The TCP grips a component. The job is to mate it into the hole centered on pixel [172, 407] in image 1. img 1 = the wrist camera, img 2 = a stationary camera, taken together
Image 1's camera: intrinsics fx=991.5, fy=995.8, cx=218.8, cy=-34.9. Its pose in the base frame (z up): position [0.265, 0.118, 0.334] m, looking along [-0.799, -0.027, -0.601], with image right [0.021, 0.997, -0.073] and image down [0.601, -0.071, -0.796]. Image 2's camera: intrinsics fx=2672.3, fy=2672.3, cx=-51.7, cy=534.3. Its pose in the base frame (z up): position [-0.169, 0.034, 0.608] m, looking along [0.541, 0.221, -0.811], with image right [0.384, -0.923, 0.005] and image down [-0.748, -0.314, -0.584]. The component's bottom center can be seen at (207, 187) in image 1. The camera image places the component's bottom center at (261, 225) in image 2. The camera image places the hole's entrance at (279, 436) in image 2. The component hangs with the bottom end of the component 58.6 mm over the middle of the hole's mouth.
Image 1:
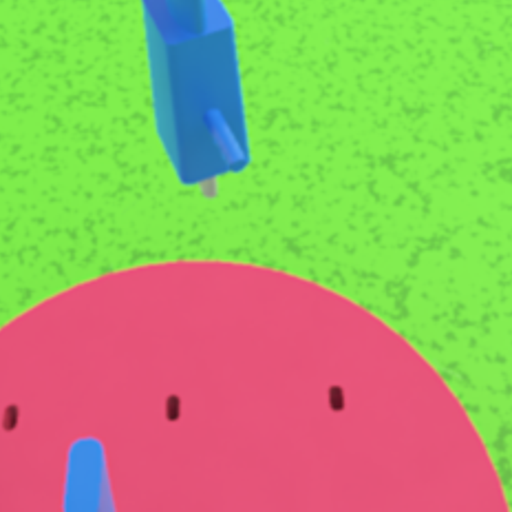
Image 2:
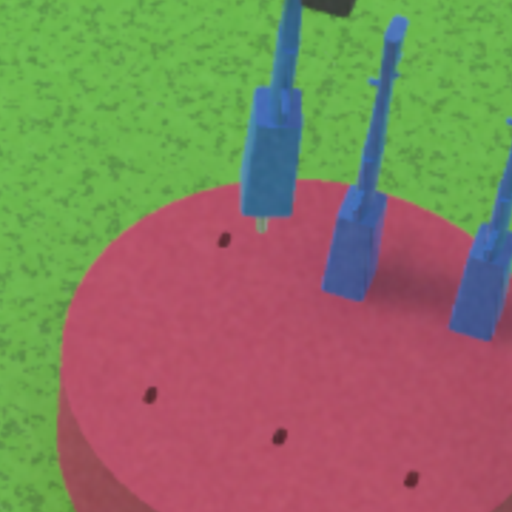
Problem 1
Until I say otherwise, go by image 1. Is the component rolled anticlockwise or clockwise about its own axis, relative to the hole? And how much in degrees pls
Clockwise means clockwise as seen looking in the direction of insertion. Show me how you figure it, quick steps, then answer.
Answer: Across its bottom, its midline runs from (200, 190) to (214, 185)
Matched to the hole, that would run from (200, 188) to (215, 187)
So it's rolled about 20° anticlockwise
=> Anticlockwise, 20°

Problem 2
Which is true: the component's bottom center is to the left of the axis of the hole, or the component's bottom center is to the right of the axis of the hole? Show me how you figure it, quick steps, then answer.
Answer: Bottom at (207, 187), hole at (172, 407)
Gap along the axis ≈ 58.6 mm
Pushed straight in, it lands at (234, 412)
Its miss has a component of 60.4 px to the right
Scale that way ≈ 5.78 px/mm
Offset = 60.4 / 5.78 = 10.4 mm
=> Right

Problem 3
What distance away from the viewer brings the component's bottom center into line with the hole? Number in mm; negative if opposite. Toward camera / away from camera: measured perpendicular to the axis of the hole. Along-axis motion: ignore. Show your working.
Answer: Image 1: bottom at (207, 187), hole at (172, 407)
Image 2: bottom at (261, 225), hole at (279, 436)
Let g be the gap along the axis, d the offset away from image 1's camera, and s the offset to the right in image 1
s ≈ 10.4 mm
In image 1 it looks 25.9 mm out along the axis: 0.5 g + 0.87 d - 0.05 s = 25.9
In image 2 it looks 39.3 mm out along the axis: 0.62 g - 0.78 d + 0.04 s = 39.3
Solving: g = 58.6 mm, d = -3.3 mm
=> 3.3
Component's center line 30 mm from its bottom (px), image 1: (187, 20)
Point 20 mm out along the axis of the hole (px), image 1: (160, 342)
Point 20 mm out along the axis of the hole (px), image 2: (290, 375)
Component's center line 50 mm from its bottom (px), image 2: (289, 32)
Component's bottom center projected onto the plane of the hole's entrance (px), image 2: (233, 415)

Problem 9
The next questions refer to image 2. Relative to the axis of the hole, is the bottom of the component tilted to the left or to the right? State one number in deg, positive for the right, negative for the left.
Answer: 0
